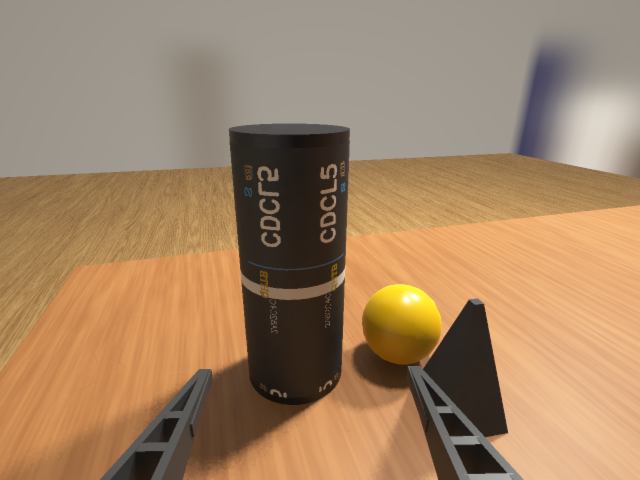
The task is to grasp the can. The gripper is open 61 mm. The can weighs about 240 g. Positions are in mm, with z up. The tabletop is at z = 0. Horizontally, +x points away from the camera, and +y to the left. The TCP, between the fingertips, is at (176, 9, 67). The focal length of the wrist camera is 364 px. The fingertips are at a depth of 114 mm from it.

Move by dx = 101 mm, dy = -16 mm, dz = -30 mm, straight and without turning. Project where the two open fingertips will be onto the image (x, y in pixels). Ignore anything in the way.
(290, 292) and (391, 291)

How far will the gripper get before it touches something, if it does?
About 58 mm
